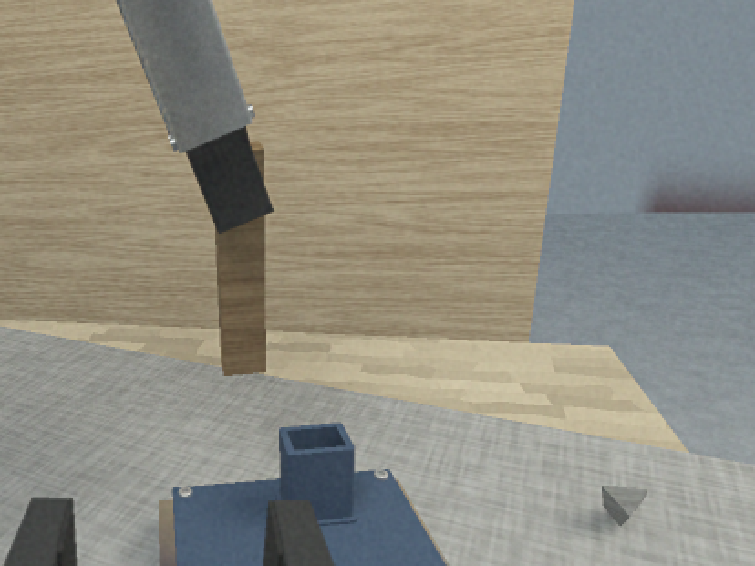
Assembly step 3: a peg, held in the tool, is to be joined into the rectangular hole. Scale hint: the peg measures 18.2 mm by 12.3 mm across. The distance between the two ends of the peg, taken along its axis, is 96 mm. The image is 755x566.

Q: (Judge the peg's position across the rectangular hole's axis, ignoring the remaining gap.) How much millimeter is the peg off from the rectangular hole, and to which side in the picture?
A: 29 mm to the left

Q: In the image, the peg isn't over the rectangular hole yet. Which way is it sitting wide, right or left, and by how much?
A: Left, 29 mm

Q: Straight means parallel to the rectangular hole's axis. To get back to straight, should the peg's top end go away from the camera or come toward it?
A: Away

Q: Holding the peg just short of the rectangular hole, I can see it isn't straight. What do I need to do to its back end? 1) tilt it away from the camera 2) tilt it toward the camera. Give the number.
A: 1

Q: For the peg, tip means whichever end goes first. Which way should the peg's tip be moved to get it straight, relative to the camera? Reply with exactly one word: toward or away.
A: toward

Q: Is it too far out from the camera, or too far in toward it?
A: Too far out from the camera, 34 mm.
